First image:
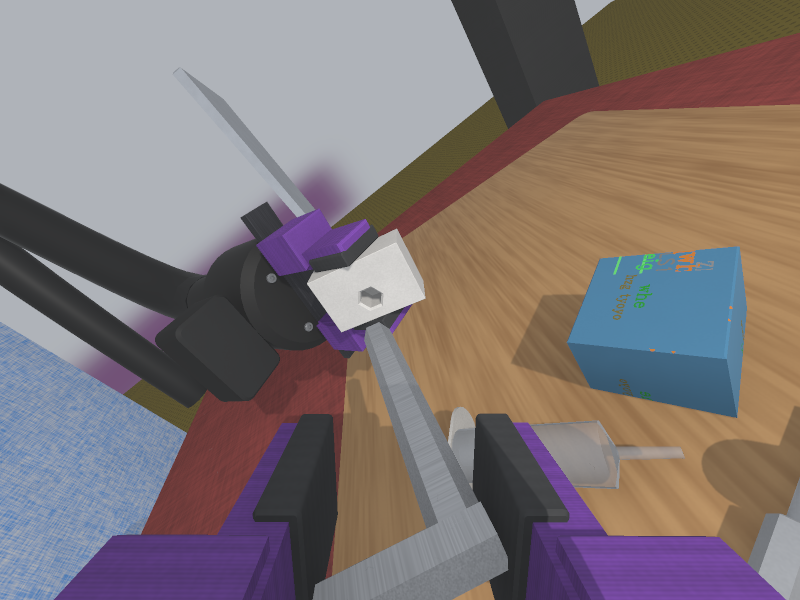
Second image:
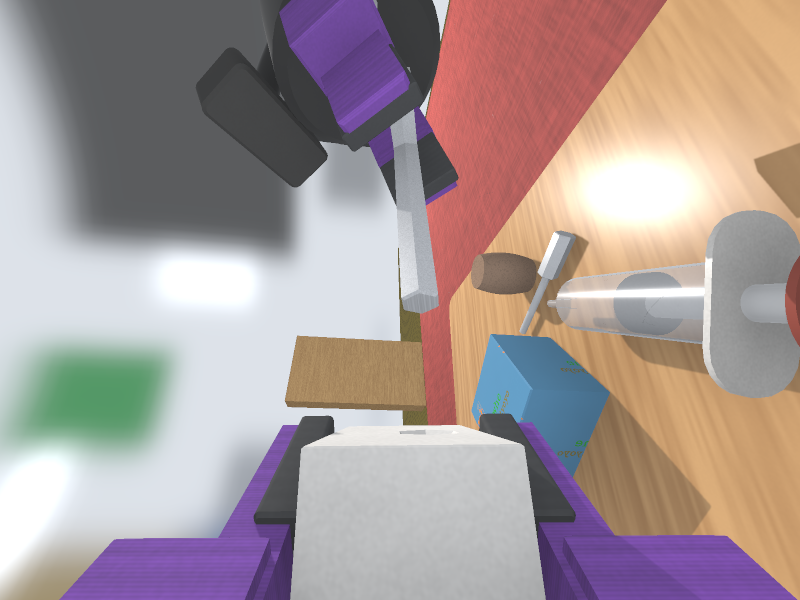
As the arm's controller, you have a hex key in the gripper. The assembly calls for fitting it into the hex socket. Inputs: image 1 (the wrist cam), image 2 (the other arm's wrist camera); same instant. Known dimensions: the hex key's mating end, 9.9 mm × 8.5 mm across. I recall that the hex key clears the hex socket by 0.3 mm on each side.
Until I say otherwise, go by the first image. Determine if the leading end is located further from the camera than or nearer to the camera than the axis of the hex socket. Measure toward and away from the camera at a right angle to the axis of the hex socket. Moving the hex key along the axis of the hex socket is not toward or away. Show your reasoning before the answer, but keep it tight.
The first image: leading end at [376, 333], hex socket at [370, 298]
The second image: leading end at [420, 303], hex socket at [428, 432]
Let g be the gap along the axis, d the offset away from the first image's camera, and s the offset to the right in the first image
s ≈ 4.2 mm
In the first image it looks 11.9 mm out along the axis: 0.52 g + 0.85 d - 0.03 s = 11.9
In the second image it looks 27.8 mm out along the axis: 1.0 g - 0.04 d + 0.06 s = 27.8
Solving: g = 27.4 mm, d = -2.6 mm
=> Nearer
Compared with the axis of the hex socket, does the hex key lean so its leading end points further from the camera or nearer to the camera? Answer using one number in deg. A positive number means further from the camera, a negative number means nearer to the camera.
11
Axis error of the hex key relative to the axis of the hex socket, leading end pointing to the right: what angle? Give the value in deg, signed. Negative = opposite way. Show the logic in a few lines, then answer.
Leading end at [376, 333]
50 mm back along its center line: [422, 442]
If it were straight, that would be at [360, 471]
The difference has a component of 55.5 px to the right
At about 4.57 px/mm, that's 55.5 / 4.57 = 12.1 mm
Its tail end leans asin(12.1 / 50) = 14° that way, so its leading end points to the left
=> -14
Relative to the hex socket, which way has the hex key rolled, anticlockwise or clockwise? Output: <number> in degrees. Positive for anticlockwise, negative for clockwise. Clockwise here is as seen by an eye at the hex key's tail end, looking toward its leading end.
-8
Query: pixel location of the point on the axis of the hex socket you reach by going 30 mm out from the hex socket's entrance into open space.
[363, 342]
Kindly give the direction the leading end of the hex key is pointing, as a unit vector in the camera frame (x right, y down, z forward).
[-0.23, -0.36, 0.90]
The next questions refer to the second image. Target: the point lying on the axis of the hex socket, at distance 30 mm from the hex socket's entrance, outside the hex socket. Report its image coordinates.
[420, 286]
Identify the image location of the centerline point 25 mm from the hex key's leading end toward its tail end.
[413, 232]
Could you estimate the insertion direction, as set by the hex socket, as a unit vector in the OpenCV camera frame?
[0.01, 0.94, -0.33]
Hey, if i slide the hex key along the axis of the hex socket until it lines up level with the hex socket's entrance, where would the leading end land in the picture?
[426, 430]
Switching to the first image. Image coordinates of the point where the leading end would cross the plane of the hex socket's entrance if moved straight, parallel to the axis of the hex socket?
[381, 295]
